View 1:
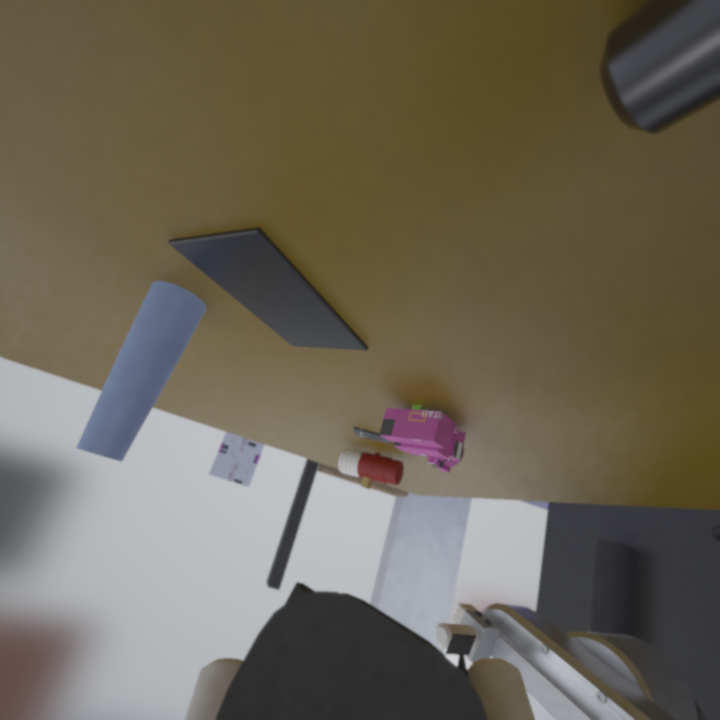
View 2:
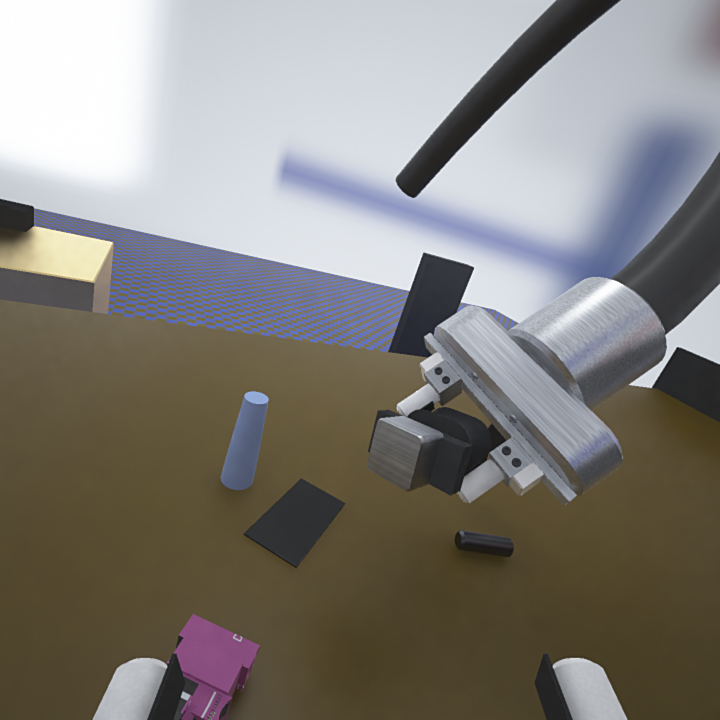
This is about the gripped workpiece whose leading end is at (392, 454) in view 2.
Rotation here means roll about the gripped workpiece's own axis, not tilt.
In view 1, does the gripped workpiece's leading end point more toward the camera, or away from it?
Away

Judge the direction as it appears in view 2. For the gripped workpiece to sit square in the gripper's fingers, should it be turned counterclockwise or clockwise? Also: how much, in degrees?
29° clockwise
